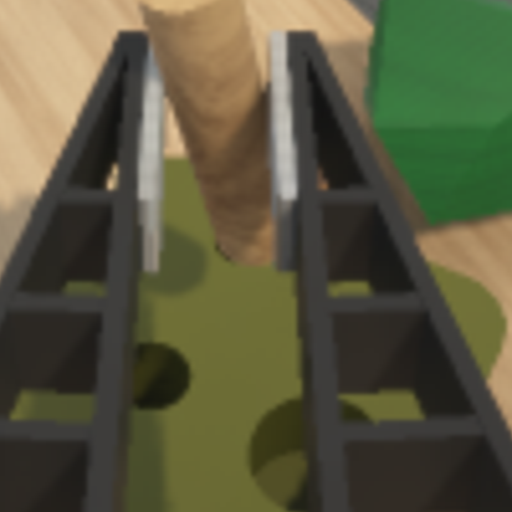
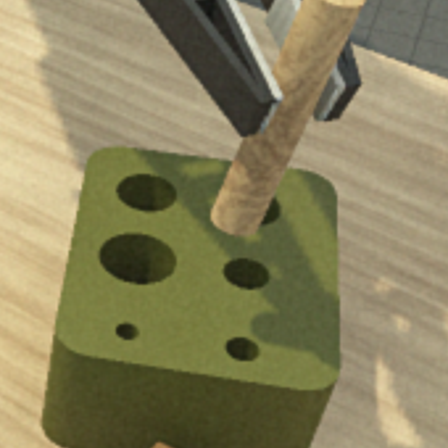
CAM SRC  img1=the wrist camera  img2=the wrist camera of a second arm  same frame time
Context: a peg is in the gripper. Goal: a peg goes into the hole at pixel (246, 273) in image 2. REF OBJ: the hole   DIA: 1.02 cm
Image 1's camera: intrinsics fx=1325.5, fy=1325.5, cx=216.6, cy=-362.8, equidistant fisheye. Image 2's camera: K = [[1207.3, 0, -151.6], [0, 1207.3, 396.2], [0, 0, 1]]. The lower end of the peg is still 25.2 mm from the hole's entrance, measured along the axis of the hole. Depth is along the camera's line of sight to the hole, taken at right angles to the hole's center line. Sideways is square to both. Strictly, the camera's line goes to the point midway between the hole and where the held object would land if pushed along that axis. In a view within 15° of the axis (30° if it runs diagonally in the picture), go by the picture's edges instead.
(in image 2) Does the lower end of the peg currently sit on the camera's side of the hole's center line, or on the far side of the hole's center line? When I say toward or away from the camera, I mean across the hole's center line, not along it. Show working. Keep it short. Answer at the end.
Image 2: tip at [234, 221], hole at [246, 273]
Image 1: tip at [256, 231], hole at [151, 375]
Let g be the gap along the axis, d the offset away from image 2's camera, and s the offset to the right in image 2
s ≈ -5.3 mm
In image 2 it looks 9.6 mm out along the axis: 0.76 g + 0.65 d + 0.01 s = 9.6
In image 1 it looks 16.2 mm out along the axis: 0.39 g - 0.67 d + 0.64 s = 16.2
Solving: g = 25.2 mm, d = -14.6 mm
Answer: camera's side
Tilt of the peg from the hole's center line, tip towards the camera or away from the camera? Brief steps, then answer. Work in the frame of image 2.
If it were straight, the peg would be seen about 52° from end-on
It's seen about 57° from end-on
Its tail end leans 57 - 52 = 5° away from the camera, so its tip points towards the camera
Answer: towards
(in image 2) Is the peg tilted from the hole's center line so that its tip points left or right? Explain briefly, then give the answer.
Tip at [234, 221]
30 mm back along its center line: [292, 91]
If it were straight, that would be at [269, 93]
The difference has a component of 21.9 px right
At about 5.71 px/mm, that's 21.9 / 5.71 = 3.8 mm
Its tail end leans asin(3.8 / 30) = 7° that way, so its tip points left
Answer: left
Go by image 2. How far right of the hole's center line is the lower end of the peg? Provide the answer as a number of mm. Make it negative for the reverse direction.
-5.3
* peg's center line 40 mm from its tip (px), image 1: [199, 33]
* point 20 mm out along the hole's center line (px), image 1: [145, 312]
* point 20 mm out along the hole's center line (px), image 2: [267, 203]
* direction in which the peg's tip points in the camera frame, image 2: [-0.13, 0.69, 0.71]
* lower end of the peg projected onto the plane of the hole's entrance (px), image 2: [209, 311]
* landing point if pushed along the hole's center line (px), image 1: [251, 318]
